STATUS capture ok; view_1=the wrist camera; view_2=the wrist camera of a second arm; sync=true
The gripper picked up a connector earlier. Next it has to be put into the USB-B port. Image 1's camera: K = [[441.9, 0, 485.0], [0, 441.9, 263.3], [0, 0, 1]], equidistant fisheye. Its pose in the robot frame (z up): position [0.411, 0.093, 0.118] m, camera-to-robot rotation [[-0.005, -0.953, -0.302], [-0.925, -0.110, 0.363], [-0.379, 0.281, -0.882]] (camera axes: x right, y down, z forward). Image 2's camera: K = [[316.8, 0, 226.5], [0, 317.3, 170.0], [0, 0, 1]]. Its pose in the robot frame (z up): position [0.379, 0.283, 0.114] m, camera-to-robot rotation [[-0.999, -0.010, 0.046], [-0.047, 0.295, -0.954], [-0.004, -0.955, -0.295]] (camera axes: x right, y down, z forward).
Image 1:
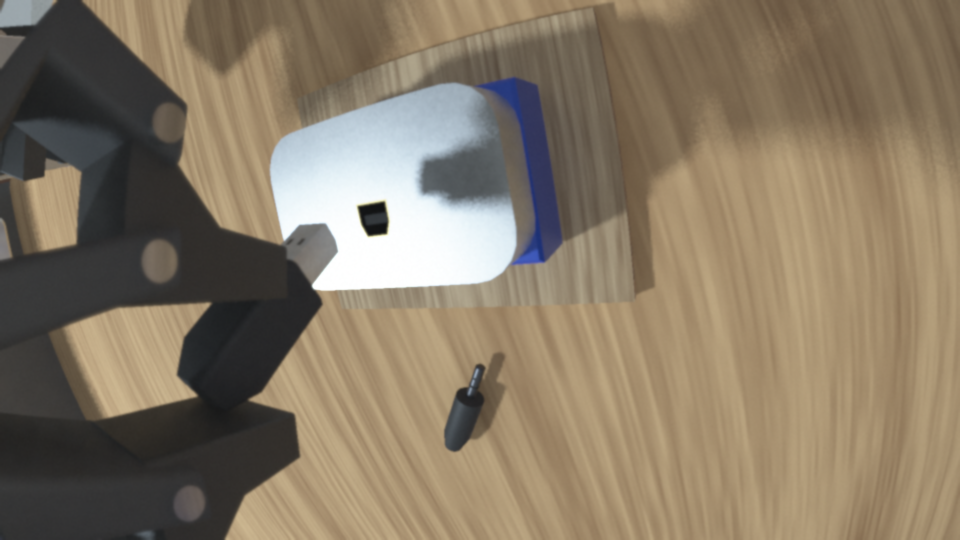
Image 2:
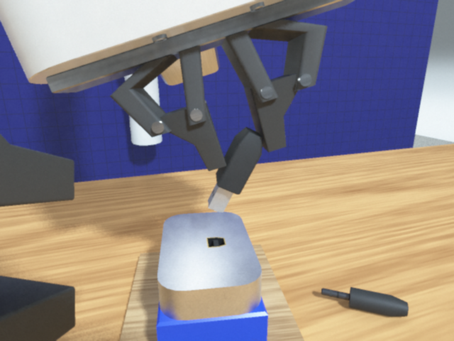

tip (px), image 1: (321, 237)
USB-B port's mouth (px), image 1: (374, 219)
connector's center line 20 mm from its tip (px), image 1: (260, 312)
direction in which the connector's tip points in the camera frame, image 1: [0.34, -0.68, 0.65]
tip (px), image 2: (215, 207)
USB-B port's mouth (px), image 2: (216, 242)
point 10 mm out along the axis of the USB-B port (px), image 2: (215, 222)
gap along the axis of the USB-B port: 17.6 mm
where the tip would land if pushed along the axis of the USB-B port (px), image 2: (215, 242)
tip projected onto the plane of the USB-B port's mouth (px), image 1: (374, 218)
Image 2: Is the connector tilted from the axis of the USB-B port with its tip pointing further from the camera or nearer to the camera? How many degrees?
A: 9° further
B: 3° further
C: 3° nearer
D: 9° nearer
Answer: B
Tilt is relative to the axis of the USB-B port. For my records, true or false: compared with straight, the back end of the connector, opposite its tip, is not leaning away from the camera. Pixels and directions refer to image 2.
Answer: True
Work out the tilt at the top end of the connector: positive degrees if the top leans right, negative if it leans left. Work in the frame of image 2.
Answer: +26°
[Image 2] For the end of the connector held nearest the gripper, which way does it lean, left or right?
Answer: right
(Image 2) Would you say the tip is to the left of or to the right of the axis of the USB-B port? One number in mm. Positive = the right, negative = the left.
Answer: -0.2
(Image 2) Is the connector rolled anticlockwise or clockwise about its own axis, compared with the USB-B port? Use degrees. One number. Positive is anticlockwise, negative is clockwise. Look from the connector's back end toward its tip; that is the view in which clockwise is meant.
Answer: -3
